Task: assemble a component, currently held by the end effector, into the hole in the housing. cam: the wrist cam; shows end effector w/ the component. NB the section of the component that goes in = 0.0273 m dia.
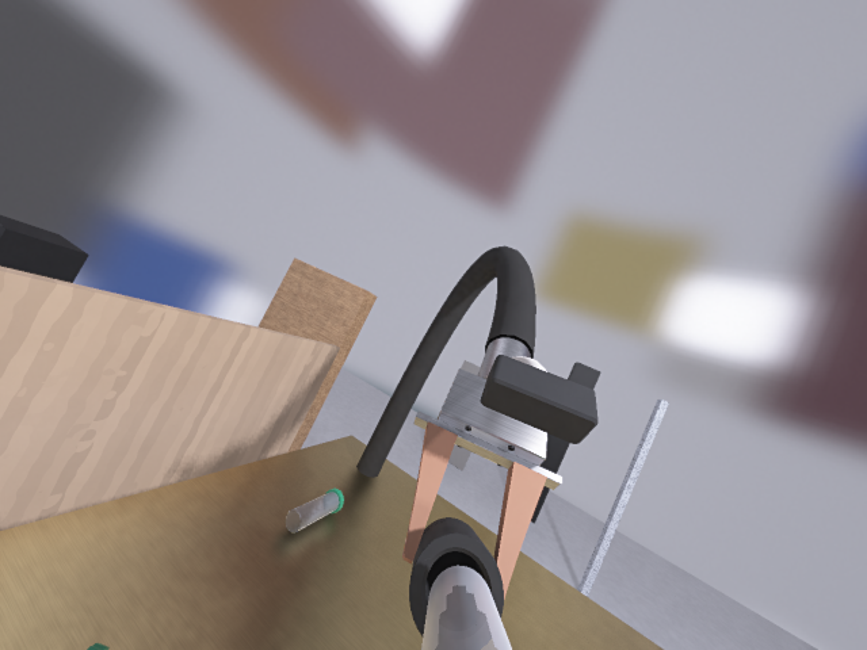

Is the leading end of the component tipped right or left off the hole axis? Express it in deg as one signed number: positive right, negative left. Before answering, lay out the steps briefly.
Leading end at [460, 606]
30 mm back along its center line: [464, 642]
If it were straight, that would be at [469, 645]
The difference has a component of 4.4 px left
At about 3.12 px/mm, that's 4.4 / 3.12 = 1.4 mm
Its tail end leans asin(1.4 / 30) = 3° that way, so its leading end points right
=> 3
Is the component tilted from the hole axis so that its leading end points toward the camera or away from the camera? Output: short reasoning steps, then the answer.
If it were straight, the component would be seen about 18° from end-on
It's seen about 17° from end-on
Its tail end leans 18 - 17 = 1° toward the camera, so its leading end points away from the camera
=> away
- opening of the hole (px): [456, 590]
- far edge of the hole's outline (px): [466, 631]
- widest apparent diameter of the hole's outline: 81 px
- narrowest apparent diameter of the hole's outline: 62 px
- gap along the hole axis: 17.0 mm
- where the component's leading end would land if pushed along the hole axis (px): [457, 590]
